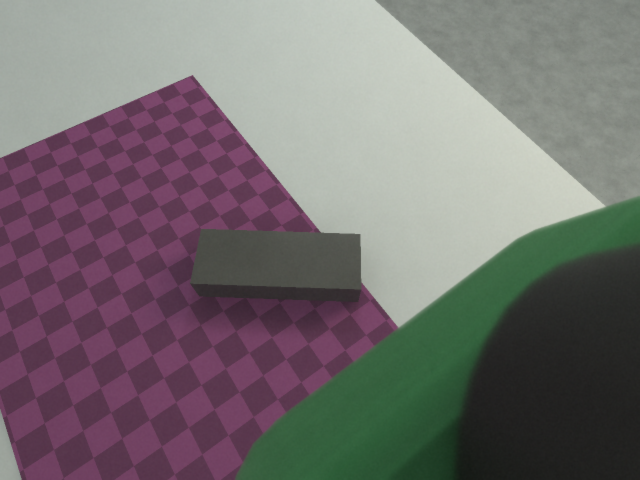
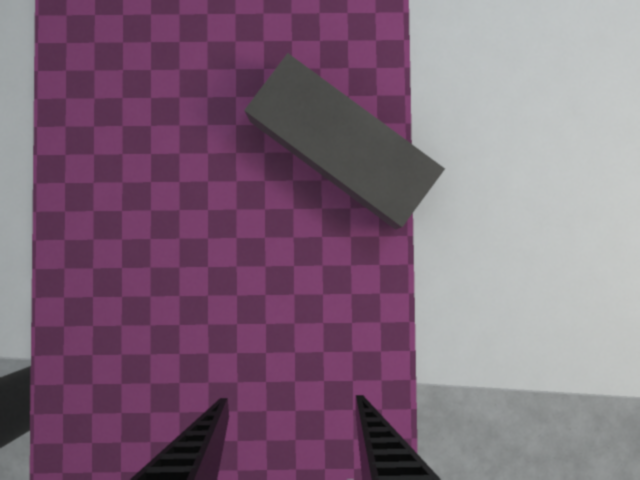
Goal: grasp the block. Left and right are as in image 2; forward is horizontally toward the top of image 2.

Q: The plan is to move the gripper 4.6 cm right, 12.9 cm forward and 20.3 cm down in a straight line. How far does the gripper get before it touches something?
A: About 22.1 cm
